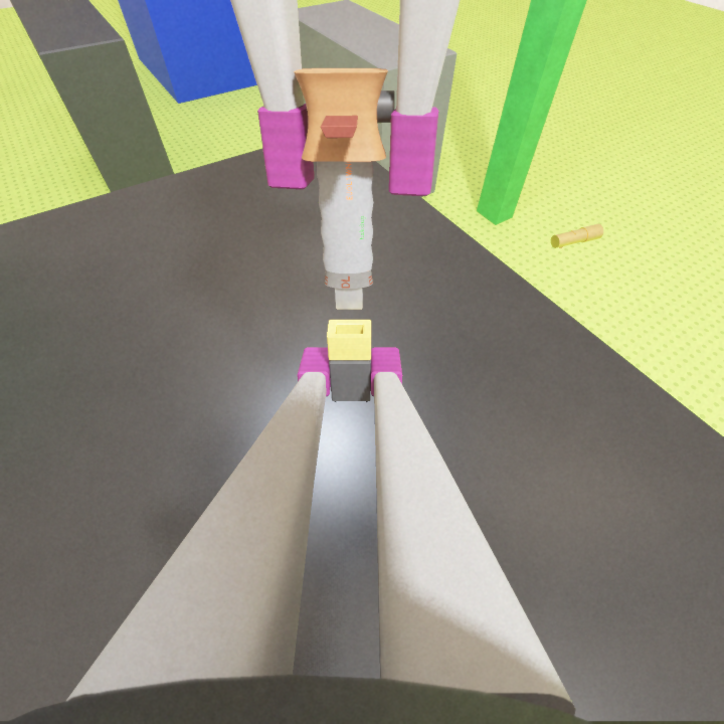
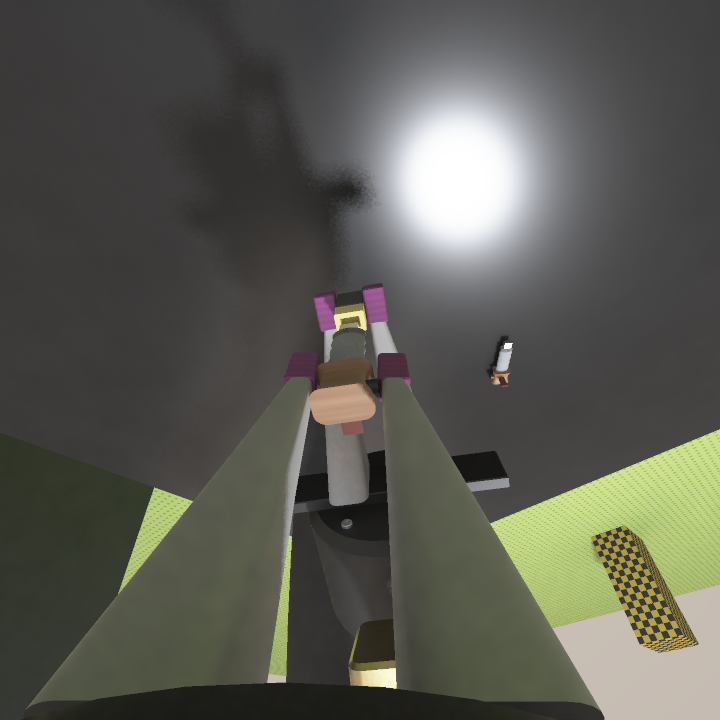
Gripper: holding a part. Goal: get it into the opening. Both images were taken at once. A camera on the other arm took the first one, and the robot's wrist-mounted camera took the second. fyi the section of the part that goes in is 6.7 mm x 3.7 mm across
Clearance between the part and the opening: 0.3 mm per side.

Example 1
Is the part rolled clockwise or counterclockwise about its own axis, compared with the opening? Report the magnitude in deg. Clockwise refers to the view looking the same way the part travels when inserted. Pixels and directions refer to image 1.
0°
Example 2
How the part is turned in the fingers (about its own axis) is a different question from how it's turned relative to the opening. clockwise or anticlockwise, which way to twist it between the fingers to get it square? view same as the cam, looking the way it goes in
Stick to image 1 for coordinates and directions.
clockwise
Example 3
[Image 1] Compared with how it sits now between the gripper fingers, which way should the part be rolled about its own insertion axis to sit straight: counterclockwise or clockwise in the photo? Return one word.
clockwise
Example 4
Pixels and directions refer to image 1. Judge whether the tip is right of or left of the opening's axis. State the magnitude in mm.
right, 0.2 mm
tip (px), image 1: (349, 305)
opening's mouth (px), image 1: (349, 328)
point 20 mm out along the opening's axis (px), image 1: (347, 257)
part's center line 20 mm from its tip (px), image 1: (346, 228)
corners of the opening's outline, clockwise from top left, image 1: (336, 324), (363, 324), (363, 333), (335, 333)
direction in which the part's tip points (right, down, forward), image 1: [0.00, 0.78, 0.62]
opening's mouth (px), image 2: (350, 322)
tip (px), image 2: (349, 327)
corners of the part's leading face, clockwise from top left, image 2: (339, 324), (357, 321), (359, 331), (341, 333)
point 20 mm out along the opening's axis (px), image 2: (348, 346)
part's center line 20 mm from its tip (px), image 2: (347, 353)
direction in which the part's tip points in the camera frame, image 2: [0.01, -0.47, 0.88]
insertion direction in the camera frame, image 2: [0.00, -0.48, 0.88]
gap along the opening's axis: 6.6 mm
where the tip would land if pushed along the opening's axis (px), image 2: (350, 320)
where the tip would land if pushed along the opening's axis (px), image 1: (350, 326)
